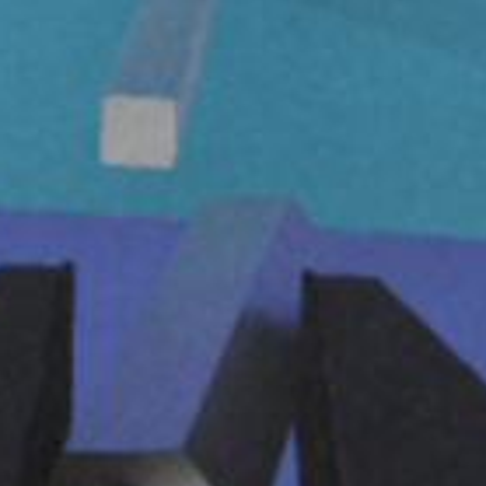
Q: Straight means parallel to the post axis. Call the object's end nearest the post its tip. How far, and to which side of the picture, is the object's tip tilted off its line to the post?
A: 8° to the right
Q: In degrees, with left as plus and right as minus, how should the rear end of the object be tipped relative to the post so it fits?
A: -8°
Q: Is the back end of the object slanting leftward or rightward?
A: It slants leftward.
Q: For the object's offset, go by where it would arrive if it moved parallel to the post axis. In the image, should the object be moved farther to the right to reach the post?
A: No
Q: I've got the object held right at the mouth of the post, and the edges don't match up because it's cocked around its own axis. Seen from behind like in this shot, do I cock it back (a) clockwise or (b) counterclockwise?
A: b
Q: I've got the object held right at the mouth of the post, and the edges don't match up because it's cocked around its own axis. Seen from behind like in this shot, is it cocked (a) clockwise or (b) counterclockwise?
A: a
